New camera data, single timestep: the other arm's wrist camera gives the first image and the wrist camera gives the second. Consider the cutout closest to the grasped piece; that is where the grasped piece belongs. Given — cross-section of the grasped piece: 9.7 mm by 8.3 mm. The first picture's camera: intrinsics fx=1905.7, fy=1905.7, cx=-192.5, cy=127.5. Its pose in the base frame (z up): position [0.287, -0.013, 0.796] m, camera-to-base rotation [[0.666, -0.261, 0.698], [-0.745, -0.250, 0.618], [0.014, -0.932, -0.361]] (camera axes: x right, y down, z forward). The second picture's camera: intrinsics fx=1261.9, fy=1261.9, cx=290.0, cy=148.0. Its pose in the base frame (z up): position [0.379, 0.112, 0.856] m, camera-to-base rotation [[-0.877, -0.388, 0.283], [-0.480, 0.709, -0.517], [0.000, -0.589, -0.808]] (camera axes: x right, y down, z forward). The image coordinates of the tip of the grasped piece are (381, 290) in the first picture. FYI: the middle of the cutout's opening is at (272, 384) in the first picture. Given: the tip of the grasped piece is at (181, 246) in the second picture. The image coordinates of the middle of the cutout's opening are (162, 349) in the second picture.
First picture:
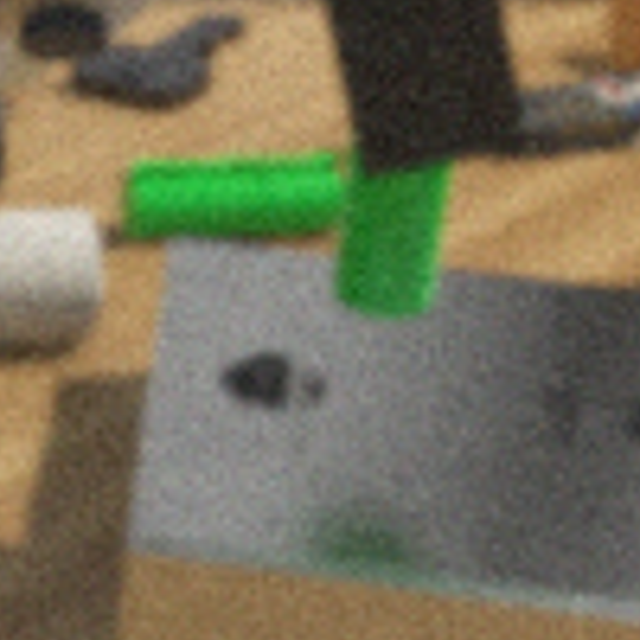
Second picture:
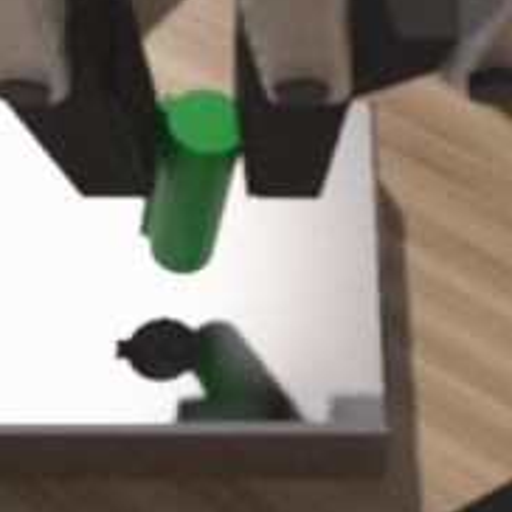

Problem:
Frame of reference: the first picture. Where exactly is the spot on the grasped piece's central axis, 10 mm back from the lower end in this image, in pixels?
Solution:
(395, 191)
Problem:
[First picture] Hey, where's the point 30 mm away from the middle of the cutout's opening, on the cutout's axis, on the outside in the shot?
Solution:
(308, 67)
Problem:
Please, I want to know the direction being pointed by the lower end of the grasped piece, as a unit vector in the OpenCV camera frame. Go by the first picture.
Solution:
[0.04, 0.86, 0.51]
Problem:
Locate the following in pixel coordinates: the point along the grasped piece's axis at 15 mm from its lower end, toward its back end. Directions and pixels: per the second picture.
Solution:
(195, 178)
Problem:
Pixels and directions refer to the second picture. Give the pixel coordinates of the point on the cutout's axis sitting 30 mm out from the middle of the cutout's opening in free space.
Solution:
(139, 218)
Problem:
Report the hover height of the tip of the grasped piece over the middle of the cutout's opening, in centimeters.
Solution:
1.2
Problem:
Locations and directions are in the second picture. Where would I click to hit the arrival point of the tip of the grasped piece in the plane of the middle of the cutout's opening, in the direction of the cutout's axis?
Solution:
(188, 293)
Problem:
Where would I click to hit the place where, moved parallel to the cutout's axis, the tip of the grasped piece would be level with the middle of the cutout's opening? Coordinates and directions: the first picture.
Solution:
(365, 410)
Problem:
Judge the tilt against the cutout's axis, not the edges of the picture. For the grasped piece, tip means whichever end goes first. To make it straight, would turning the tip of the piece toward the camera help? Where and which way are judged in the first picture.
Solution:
Yes
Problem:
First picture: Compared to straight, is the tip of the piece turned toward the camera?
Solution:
No
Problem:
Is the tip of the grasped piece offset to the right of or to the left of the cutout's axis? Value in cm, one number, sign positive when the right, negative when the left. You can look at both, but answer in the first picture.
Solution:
0.8
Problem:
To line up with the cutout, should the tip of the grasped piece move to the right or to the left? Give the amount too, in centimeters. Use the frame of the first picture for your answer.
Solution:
0.8 cm left
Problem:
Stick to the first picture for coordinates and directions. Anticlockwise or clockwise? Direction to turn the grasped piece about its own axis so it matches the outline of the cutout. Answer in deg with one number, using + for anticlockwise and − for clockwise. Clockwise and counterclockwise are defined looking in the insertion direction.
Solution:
21
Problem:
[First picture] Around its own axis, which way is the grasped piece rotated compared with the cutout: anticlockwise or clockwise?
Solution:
clockwise
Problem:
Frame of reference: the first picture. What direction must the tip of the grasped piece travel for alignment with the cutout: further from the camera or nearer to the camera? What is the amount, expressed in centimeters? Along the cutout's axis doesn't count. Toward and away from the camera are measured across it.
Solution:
0.2 cm further
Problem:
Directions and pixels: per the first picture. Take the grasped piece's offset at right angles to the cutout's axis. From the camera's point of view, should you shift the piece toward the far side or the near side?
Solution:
The far side
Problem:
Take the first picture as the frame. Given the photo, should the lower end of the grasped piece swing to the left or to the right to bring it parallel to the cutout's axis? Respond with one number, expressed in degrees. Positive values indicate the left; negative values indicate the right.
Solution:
0
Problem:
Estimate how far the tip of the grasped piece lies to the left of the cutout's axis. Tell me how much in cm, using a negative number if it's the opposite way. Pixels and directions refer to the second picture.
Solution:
-0.4
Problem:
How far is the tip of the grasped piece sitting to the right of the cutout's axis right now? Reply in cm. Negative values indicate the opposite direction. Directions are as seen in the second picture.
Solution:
0.4
